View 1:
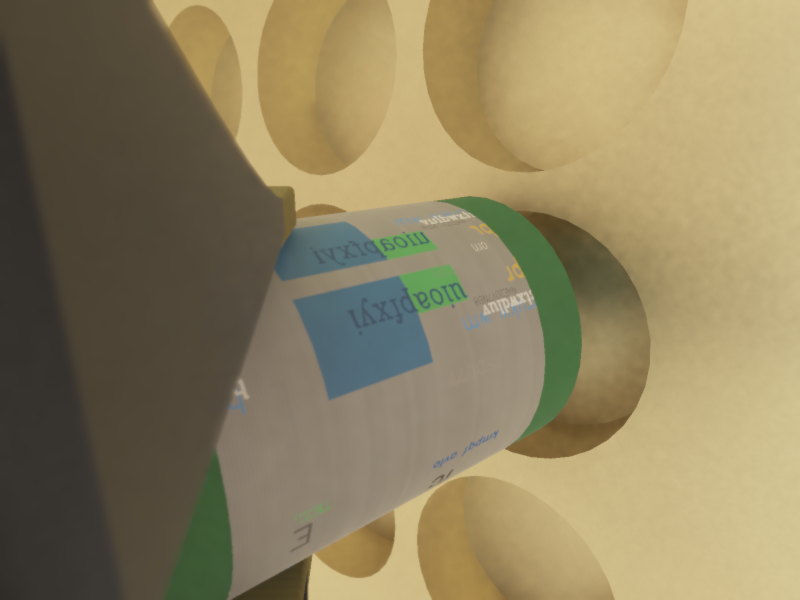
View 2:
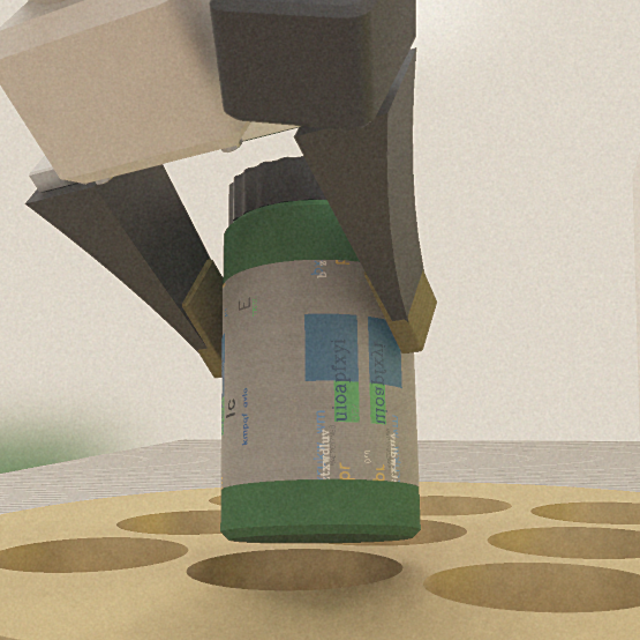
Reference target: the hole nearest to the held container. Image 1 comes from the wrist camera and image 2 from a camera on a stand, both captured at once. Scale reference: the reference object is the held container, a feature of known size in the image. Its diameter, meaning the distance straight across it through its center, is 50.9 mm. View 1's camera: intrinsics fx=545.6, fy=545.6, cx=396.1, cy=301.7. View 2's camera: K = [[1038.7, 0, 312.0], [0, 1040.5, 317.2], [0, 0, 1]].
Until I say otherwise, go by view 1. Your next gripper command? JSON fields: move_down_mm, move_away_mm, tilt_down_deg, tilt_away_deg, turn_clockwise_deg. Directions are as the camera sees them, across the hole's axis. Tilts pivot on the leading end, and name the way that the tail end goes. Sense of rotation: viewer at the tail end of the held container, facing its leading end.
{"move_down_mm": 6.8, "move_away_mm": -2.4, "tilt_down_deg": 1, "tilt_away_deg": -12, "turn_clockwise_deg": 0}
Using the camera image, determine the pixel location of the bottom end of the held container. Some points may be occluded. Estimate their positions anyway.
x=481, y=316
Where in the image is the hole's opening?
x=518, y=337
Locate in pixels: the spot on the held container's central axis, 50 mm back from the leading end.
x=263, y=387
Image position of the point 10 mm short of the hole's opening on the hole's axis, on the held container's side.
x=494, y=347
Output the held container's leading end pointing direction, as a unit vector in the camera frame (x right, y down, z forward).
[0.78, -0.21, 0.59]
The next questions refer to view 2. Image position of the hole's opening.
x=294, y=567
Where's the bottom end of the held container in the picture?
x=320, y=539
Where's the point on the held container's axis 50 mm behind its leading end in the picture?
x=318, y=347
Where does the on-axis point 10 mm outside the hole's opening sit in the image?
x=294, y=527
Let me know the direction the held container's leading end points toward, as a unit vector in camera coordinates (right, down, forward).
[0.01, 0.97, -0.26]
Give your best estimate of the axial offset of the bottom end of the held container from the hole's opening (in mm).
6.5 mm
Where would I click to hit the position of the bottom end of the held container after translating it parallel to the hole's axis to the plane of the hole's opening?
x=321, y=564
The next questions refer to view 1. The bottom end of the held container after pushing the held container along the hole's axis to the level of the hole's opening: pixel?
x=497, y=311
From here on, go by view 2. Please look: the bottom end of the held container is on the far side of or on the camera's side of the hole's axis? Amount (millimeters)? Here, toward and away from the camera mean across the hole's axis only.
far side, 2.9 mm
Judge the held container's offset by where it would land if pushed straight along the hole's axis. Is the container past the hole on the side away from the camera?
Yes
